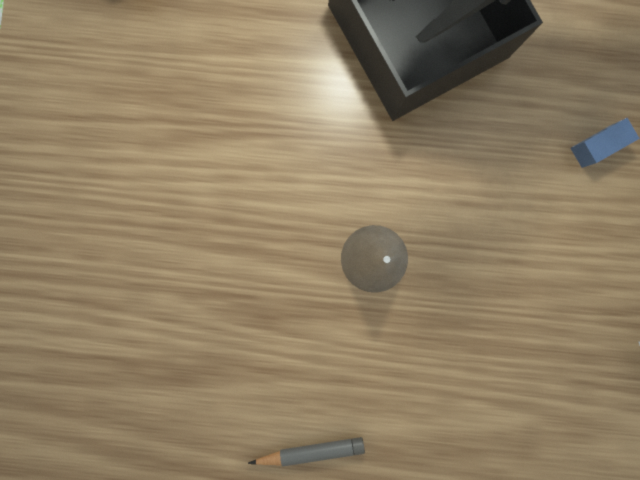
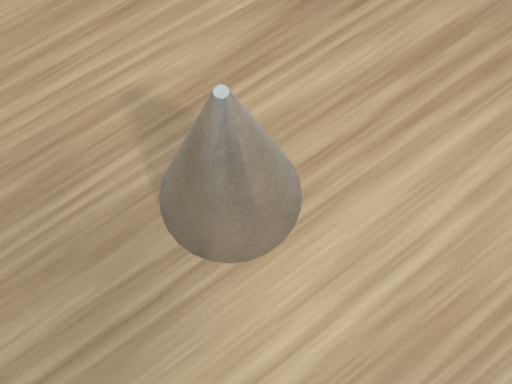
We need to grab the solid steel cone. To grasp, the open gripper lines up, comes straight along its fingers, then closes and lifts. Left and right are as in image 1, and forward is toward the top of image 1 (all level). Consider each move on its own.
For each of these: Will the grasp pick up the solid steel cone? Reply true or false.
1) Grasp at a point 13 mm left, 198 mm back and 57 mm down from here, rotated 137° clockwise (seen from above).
false
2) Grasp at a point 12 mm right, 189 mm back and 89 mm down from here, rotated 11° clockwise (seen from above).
false
